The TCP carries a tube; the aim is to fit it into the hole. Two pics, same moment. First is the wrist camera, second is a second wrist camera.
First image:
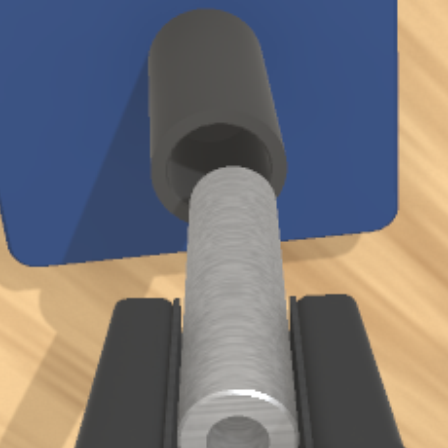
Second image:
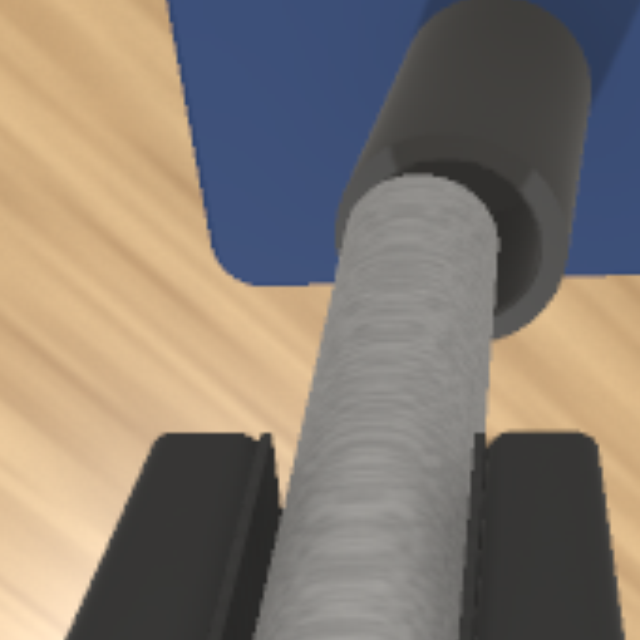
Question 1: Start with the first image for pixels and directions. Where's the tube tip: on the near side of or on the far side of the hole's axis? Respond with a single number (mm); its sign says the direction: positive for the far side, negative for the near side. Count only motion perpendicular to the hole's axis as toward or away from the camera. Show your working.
The first image: tip at x=233, y=206, hole at x=219, y=170
The second image: tip at x=422, y=242, hole at x=451, y=243
Let g be the gap along the axis, d the offset away from the first image's camera, and s the offset to the right in the first image
s ≈ 1.5 mm
In the first image it looks 5.8 mm out along the axis: 0.49 g + 0.87 d - 0.01 s = 5.8
In the second image it looks 0.7 mm out along the axis: 0.44 g - 0.83 d + 0.34 s = 0.7
Solving: g = 6.3 mm, d = 3.1 mm
So: 3.1

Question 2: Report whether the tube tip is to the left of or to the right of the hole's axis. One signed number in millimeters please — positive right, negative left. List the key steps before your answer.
Tip at x=233, y=206, hole at x=219, y=170
Gap along the axis ≈ 6.3 mm
Pushed straight in, it lands at x=230, y=186
Its miss has a component of 9.0 px right
Scale that way ≈ 6.18 px/mm
Offset = 9.0 / 6.18 = 1.5 mm
So: 1.5

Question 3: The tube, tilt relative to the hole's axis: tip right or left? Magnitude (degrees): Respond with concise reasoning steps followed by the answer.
Tip at x=233, y=206
50 mm back along its center line: x=236, y=391
If it were straight, that would be at x=262, y=418
The difference has a component of 22.1 px left
At about 8.33 px/mm, that's 22.1 / 8.33 = 2.7 mm
Its back end leans asin(2.7 / 50) = 3° that way, so its tip points right
So: Right, 3°

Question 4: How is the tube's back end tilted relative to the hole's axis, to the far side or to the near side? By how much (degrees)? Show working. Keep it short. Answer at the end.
If it were straight, the tube would be seen about 31° from end-on
It's seen about 26° from end-on
Its back end leans 31 - 26 = 5° to the near side, so its tip points to the far side
So: Near side, 5°
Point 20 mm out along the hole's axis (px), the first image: x=227, y=237
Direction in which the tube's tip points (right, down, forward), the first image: [0.01, -0.45, 0.89]
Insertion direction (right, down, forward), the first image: [-0.06, -0.52, 0.85]
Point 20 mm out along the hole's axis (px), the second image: x=421, y=344
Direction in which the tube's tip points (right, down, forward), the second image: [0.00, -0.55, 0.84]
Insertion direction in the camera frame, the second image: [0.06, -0.47, 0.88]
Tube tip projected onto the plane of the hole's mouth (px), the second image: x=431, y=213
